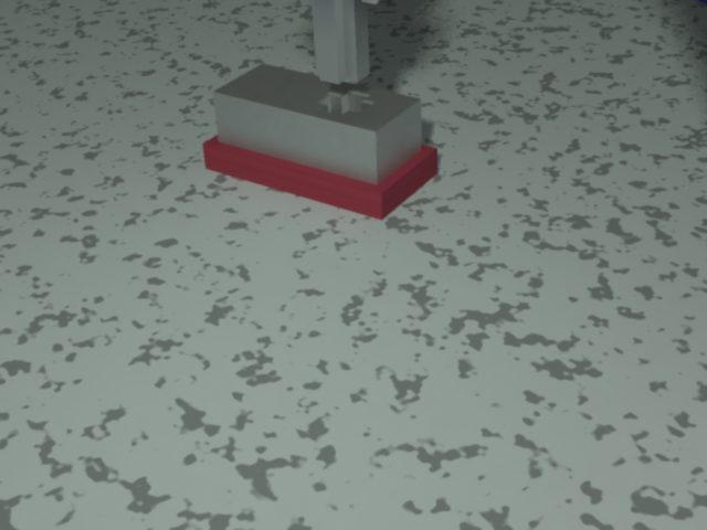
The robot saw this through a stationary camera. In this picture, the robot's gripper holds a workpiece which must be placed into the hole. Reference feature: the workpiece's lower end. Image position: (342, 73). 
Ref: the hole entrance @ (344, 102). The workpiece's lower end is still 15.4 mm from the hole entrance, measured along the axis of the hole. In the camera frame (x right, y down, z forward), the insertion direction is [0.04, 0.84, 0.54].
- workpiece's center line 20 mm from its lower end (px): (340, 34)
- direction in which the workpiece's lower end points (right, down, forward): [0.04, 0.84, 0.55]
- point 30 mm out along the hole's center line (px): (341, 45)
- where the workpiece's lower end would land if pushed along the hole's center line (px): (344, 102)
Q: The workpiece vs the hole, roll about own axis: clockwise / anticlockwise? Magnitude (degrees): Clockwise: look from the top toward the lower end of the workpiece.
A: 0°
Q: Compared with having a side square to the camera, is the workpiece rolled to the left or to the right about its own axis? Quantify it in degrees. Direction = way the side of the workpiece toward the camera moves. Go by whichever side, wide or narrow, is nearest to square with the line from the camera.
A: 35° left
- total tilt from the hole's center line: 0°
